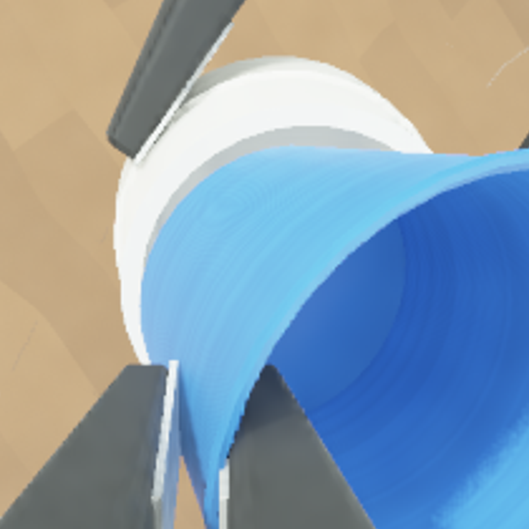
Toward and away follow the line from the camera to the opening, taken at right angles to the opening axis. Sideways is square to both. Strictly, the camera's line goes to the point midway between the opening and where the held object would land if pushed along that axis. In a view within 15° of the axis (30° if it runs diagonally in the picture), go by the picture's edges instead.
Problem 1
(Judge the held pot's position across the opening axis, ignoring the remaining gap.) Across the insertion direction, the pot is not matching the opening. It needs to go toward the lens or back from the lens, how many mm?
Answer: Back from the lens, 7.3 mm.
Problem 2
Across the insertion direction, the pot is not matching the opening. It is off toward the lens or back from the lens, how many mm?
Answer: Toward the lens, 7.3 mm.
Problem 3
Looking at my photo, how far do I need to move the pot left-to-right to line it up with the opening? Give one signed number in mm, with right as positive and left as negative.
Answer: +4.5 mm
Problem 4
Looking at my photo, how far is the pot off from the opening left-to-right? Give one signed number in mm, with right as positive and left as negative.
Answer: -4.5 mm
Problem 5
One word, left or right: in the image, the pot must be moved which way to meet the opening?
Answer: right
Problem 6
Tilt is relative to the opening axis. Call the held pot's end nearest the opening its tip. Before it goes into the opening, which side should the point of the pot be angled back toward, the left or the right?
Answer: It should be angled back toward the right.
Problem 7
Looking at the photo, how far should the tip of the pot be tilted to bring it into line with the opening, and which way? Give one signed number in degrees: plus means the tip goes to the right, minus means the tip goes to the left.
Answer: 16.9°
